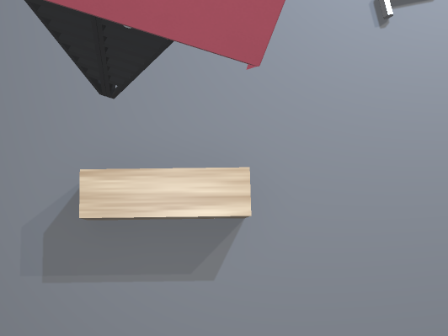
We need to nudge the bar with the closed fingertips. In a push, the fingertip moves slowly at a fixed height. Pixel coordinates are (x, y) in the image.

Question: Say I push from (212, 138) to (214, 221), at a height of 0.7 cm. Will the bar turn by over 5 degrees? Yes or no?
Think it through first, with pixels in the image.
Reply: In the image, it goes mostly down.
The center of mass is at (165, 194).
The push's line passes right of the center of mass.
Pushing down, right of the center of mass, turns it clockwise.
Answer: Yes
